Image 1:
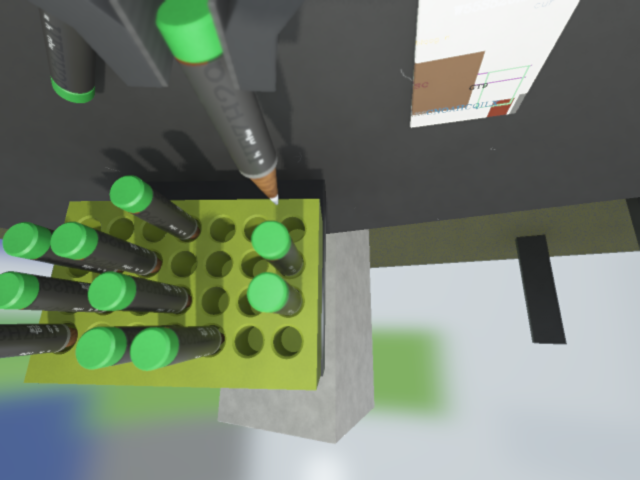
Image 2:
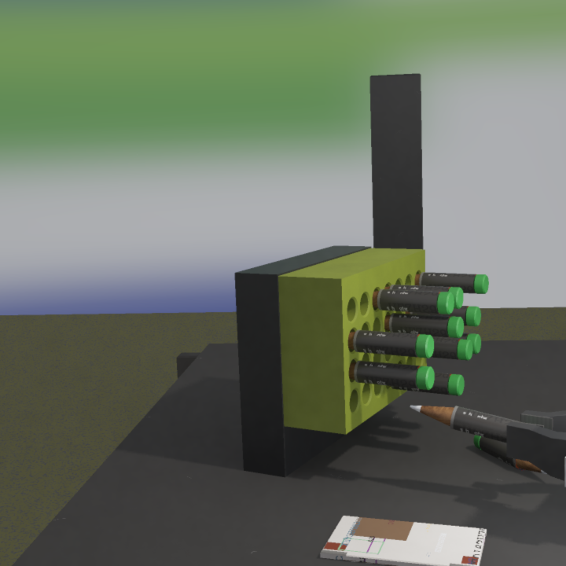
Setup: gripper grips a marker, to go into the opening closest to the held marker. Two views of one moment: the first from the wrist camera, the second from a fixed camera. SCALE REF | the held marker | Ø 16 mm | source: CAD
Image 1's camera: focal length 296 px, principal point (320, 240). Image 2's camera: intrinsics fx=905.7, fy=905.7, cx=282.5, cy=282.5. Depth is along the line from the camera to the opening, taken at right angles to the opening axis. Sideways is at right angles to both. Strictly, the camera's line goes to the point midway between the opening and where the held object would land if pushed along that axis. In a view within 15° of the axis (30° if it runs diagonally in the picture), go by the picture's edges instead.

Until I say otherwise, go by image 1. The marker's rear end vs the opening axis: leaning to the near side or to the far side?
far side
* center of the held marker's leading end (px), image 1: (276, 203)
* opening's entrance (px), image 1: (291, 228)
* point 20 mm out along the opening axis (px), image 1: (286, 217)
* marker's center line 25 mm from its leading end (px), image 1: (262, 171)
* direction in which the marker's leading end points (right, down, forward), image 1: [0.11, 0.41, 0.91]
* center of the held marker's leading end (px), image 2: (410, 406)
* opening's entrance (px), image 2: (355, 401)
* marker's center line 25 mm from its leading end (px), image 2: (444, 415)
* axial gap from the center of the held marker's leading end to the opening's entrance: 42.0 mm
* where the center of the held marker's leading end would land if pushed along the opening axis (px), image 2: (355, 400)
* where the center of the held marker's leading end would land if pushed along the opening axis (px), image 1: (289, 228)
